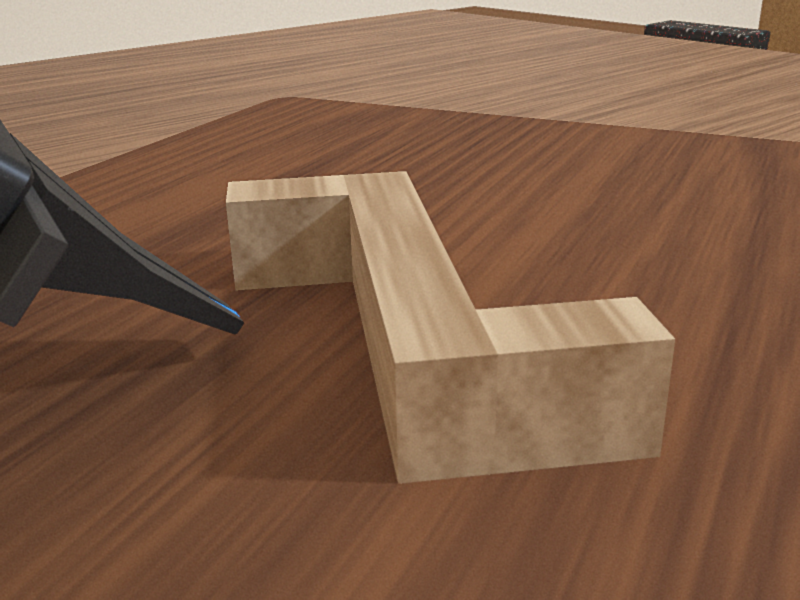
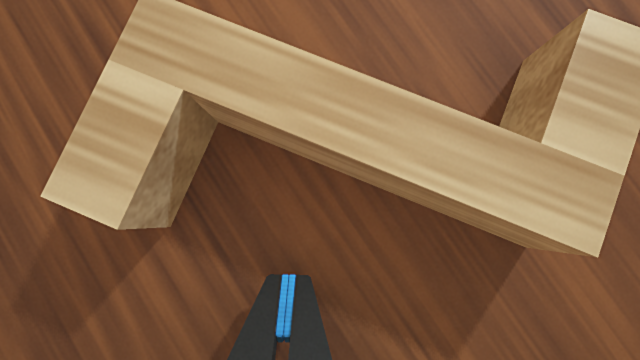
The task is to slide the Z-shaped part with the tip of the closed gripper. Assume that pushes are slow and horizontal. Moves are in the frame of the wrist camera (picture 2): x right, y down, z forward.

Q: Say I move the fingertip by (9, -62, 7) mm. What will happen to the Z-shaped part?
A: It slides, and turns clockwise by about 10° (seen from above).

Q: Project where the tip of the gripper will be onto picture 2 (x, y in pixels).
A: (315, 101)

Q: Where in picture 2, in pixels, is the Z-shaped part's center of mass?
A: (354, 130)
